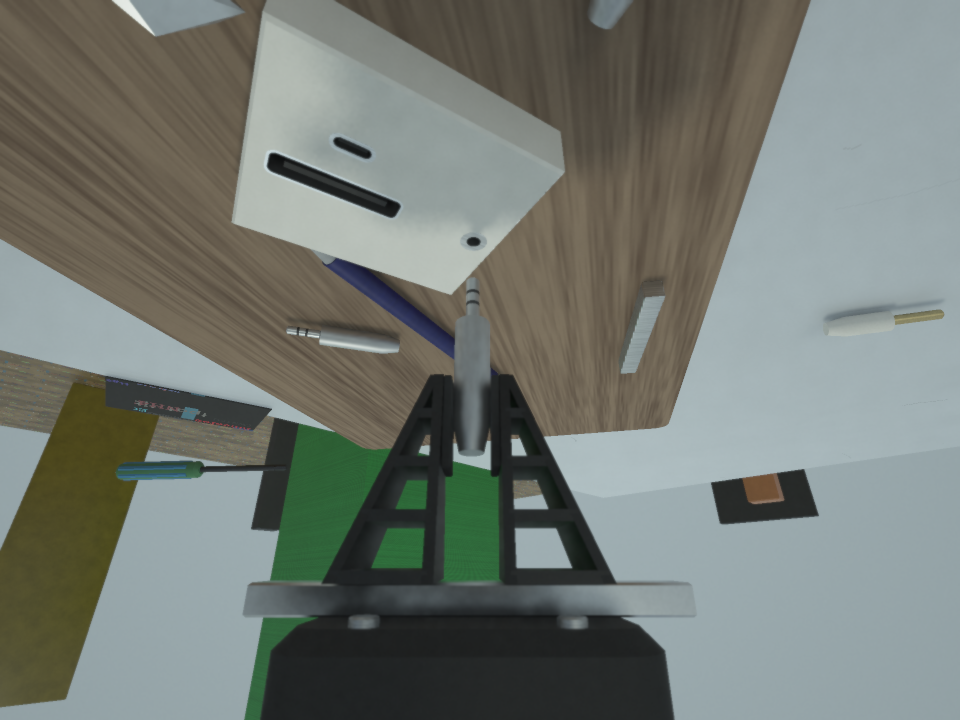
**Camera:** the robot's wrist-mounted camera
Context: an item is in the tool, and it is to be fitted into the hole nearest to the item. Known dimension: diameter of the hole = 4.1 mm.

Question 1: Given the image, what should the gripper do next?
It's lined up and straight, so slide it straight in.
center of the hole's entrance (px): (473, 241)
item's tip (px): (472, 280)
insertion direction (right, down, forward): [0.00, -0.89, 0.45]
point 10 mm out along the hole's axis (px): (473, 269)
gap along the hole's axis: 0.013 m
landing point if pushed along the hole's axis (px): (473, 241)
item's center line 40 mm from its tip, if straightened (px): (471, 420)
